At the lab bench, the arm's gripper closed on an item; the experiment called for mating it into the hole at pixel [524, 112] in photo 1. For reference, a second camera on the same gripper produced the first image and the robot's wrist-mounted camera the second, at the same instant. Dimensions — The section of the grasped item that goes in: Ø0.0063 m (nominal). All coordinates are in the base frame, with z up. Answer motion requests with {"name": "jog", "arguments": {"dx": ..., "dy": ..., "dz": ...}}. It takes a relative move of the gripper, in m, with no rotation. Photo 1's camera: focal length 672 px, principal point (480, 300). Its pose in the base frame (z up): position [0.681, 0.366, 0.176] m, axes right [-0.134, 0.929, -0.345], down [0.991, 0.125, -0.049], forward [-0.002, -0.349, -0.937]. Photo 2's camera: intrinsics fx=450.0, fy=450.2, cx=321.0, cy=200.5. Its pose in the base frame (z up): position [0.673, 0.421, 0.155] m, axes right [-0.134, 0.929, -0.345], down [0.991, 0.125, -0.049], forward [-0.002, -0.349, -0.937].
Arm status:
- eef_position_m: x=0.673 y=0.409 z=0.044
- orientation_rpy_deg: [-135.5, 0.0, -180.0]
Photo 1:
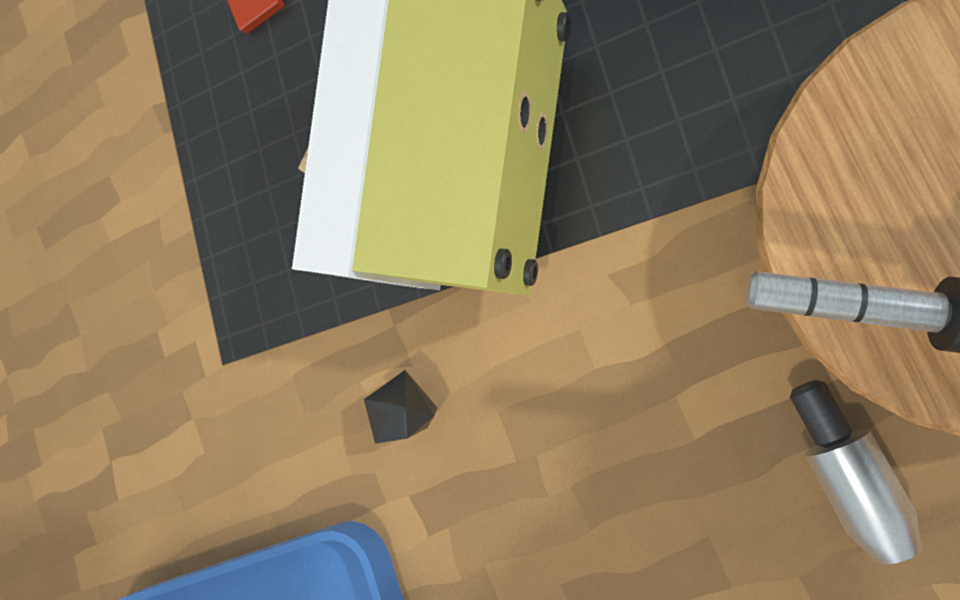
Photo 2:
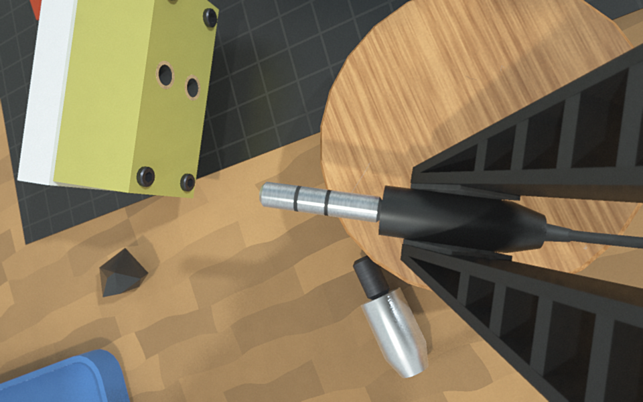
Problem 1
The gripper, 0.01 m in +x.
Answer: {"name": "jog", "arguments": {"dx": 0.010, "dy": 0.000, "dz": 0.000}}
